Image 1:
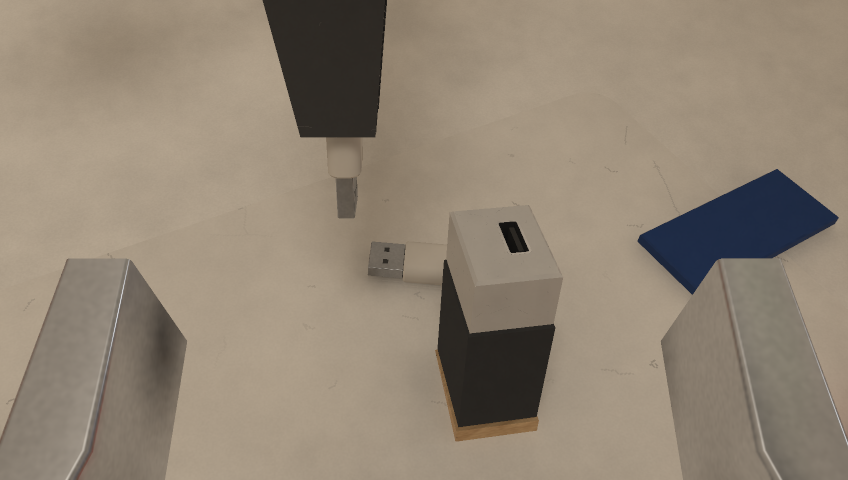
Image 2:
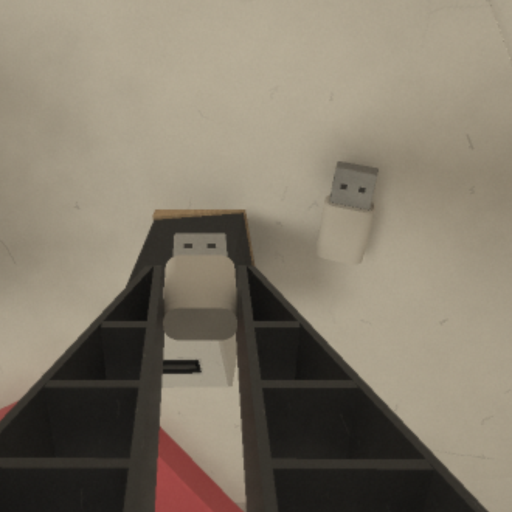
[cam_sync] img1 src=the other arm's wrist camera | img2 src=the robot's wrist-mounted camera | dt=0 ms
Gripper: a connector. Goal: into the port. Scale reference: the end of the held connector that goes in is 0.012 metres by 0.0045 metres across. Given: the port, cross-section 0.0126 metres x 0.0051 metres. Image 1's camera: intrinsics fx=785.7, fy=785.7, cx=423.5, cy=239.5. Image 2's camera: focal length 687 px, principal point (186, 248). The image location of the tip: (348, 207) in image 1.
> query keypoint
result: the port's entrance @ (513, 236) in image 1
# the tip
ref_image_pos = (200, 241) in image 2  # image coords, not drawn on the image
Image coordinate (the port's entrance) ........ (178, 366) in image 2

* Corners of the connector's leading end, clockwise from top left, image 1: (341, 197), (357, 197), (355, 218), (337, 218)
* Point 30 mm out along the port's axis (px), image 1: (527, 140)
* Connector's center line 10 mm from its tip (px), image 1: (346, 173)
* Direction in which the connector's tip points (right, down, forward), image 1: [-0.01, 0.86, 0.51]
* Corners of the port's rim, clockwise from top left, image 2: (154, 360), (198, 359), (201, 373), (158, 374)
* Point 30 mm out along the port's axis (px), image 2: (154, 453)
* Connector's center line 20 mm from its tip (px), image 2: (200, 291)
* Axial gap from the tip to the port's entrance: 3 mm
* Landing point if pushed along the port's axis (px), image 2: (202, 234)
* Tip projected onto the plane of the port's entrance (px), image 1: (348, 216)

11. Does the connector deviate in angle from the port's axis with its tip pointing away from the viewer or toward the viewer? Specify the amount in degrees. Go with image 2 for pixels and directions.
3.8 degrees away

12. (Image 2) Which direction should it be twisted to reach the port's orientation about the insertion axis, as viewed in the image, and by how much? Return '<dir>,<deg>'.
counterclockwise,10.2

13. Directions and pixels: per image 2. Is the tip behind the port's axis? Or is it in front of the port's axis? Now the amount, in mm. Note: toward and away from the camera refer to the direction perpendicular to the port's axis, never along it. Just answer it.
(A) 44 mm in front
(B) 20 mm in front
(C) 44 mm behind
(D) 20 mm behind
A

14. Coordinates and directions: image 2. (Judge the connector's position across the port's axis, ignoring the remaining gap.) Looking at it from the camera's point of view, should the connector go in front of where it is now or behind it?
behind
